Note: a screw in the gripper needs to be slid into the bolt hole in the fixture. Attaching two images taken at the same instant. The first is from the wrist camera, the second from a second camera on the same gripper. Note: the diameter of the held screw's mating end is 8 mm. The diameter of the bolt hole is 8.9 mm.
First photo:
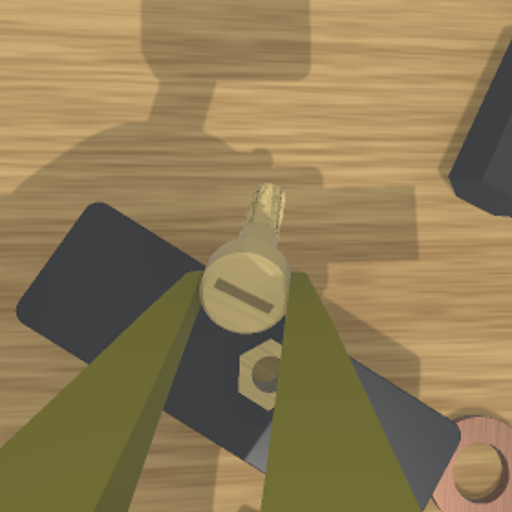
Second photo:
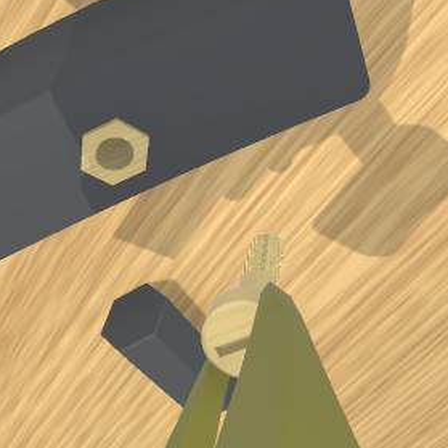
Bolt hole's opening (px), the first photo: (269, 374)
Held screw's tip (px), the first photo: (268, 198)
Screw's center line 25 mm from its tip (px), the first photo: (258, 237)
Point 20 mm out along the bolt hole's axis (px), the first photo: (274, 381)
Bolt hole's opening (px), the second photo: (114, 154)
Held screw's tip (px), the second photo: (267, 247)
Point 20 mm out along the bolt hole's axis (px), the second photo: (120, 208)
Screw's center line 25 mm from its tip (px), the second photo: (257, 285)
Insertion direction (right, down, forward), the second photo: [-0.31, -0.68, 0.67]
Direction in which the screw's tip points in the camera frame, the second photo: [0.00, -0.35, 0.94]
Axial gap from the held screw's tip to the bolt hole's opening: 11.3 mm
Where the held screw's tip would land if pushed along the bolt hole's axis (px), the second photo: (256, 218)
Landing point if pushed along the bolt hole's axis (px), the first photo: (266, 206)
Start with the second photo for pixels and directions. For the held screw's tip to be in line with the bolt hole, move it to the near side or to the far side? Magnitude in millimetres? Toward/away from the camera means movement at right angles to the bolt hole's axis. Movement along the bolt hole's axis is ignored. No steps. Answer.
Near side, 30.1 mm
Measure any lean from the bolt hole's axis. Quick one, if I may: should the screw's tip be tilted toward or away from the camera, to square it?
Toward
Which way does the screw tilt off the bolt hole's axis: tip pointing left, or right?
Right
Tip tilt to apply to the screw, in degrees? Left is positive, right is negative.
+14°
